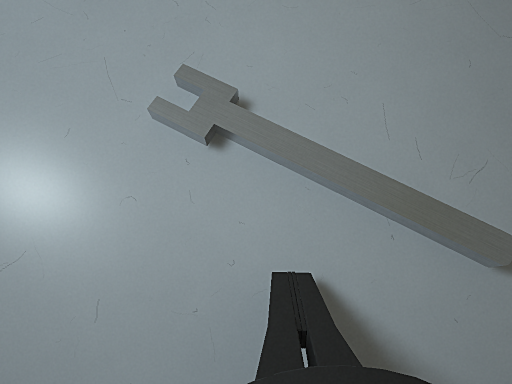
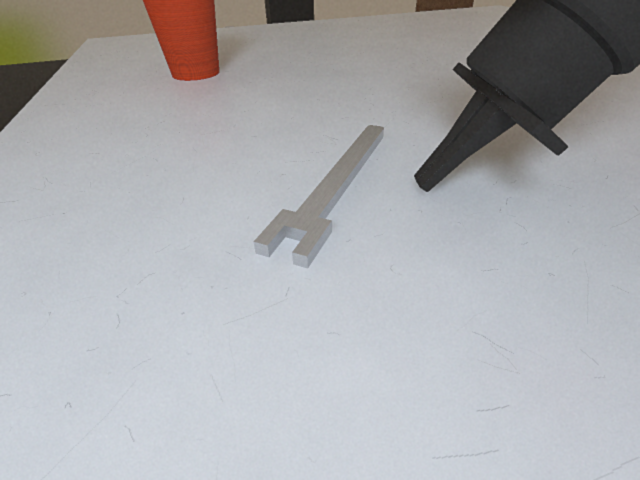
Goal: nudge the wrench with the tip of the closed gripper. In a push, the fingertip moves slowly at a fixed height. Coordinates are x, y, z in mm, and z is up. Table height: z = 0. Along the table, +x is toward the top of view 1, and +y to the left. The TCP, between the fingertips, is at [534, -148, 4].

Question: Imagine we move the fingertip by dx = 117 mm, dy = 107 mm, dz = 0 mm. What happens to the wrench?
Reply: It slides along with almost no turn.

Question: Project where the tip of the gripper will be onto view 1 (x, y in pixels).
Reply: [83, 51]

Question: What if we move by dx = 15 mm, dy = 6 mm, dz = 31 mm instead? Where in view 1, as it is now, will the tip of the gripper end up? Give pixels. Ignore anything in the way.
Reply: [279, 224]
